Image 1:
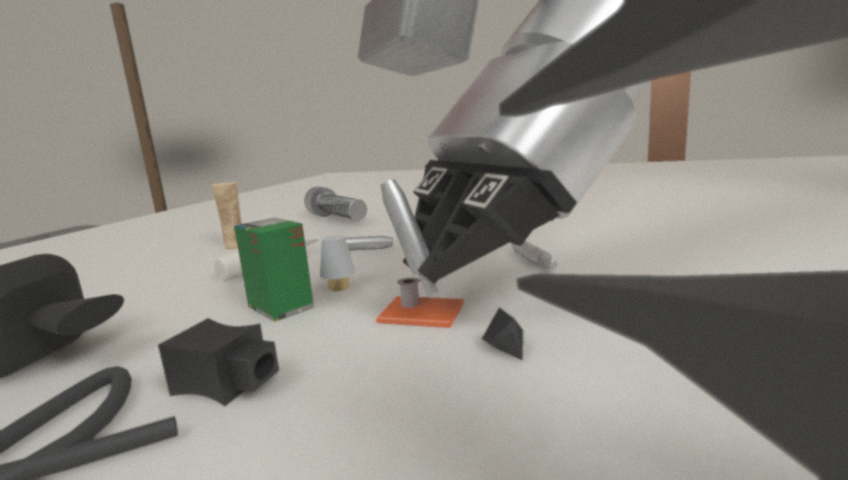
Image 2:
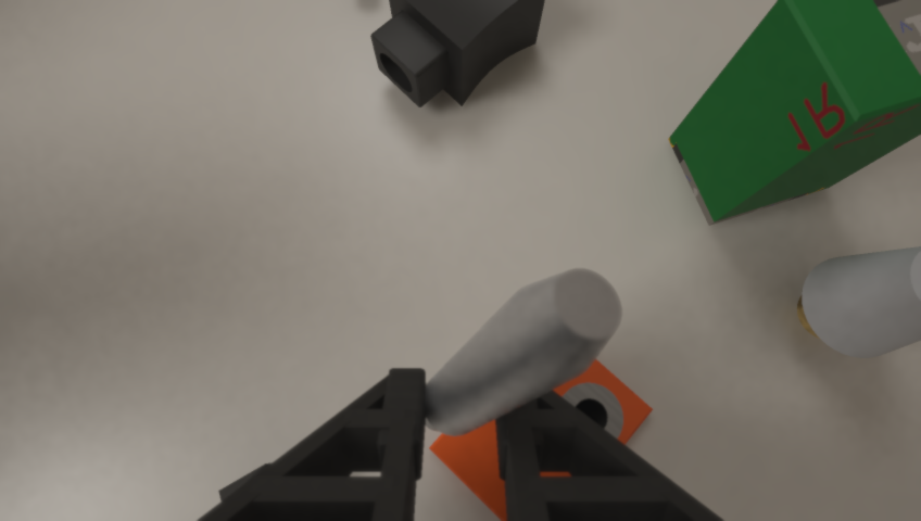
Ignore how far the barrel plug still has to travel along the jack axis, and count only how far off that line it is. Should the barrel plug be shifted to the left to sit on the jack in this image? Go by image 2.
No
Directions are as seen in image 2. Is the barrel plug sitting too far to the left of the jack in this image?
Yes
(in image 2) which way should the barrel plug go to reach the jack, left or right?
right
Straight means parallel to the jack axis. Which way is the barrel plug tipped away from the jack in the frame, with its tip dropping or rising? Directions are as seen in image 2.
dropping
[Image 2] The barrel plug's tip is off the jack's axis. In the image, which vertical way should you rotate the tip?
Up
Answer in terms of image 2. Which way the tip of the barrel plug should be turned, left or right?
It should be turned to the right.
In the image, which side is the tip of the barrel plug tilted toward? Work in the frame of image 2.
Left
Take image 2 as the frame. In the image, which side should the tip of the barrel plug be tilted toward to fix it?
Right
